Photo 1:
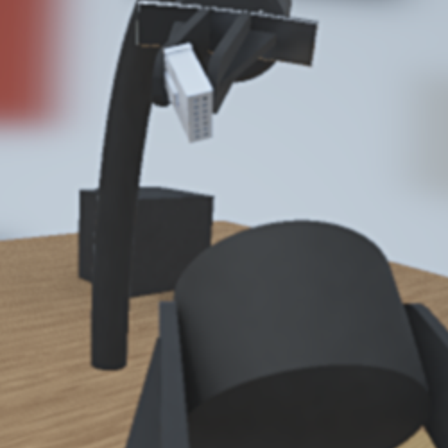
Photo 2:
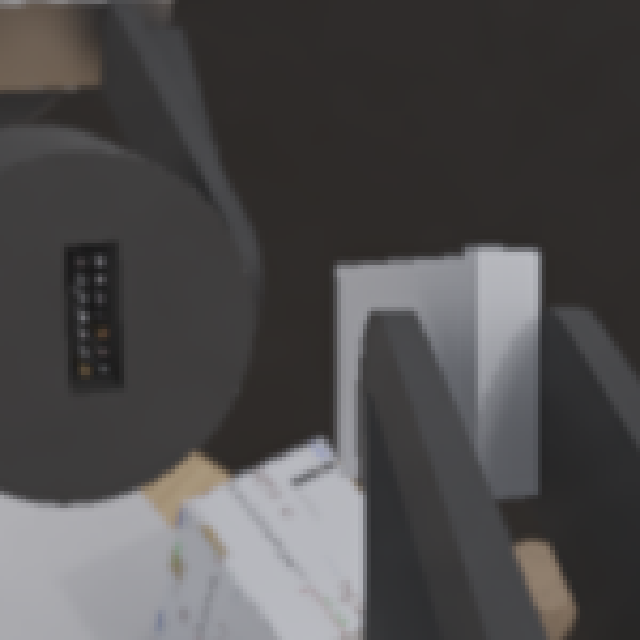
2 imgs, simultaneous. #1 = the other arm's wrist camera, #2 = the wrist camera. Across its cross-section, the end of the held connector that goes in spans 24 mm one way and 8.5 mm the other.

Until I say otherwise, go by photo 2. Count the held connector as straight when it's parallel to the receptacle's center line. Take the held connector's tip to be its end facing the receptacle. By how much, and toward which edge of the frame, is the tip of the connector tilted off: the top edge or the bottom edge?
13° toward the bottom edge
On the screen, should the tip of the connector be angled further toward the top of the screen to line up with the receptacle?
Yes
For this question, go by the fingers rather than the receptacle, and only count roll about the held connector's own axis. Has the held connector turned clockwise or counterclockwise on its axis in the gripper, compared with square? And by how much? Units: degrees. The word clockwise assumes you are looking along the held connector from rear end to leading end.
0 degrees
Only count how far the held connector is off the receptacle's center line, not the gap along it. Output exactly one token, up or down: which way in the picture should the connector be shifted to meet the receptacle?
down
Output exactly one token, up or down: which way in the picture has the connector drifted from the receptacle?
up
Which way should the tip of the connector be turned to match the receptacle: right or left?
Right
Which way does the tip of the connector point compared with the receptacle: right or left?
Left
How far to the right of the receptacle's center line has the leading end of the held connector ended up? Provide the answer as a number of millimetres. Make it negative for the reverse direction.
15.9
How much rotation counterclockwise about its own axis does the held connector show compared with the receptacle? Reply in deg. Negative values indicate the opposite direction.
-8
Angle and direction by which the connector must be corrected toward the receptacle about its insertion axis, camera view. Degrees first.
8° counterclockwise
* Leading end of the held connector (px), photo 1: (200, 118)
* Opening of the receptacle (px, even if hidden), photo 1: (276, 295)
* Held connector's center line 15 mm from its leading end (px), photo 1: (186, 88)
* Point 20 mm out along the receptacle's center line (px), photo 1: (266, 240)
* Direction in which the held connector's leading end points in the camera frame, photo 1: [0.28, 0.89, -0.37]
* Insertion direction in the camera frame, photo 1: [0.00, 0.81, -0.59]
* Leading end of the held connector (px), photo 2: (365, 371)
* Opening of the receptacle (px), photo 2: (94, 319)
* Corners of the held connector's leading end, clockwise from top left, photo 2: (336, 267), (392, 269), (392, 472), (336, 476)
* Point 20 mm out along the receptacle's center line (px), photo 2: (126, 351)
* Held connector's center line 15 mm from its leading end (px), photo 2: (454, 373)
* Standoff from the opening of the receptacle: 68.1 mm
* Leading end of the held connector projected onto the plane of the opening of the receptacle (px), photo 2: (190, 257)
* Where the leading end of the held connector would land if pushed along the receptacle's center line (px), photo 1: (218, 272)
